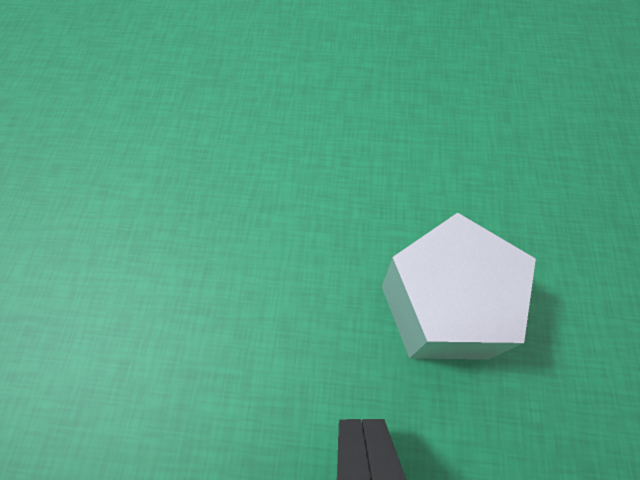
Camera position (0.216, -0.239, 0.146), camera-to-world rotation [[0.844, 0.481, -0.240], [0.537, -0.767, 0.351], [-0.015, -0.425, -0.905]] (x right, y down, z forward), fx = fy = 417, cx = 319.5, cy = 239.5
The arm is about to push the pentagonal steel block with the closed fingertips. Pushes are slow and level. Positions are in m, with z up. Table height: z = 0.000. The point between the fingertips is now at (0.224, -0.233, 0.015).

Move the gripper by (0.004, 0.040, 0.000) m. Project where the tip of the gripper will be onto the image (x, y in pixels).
(435, 323)

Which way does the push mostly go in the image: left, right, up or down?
up

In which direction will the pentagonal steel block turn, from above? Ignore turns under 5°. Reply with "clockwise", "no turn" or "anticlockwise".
no turn
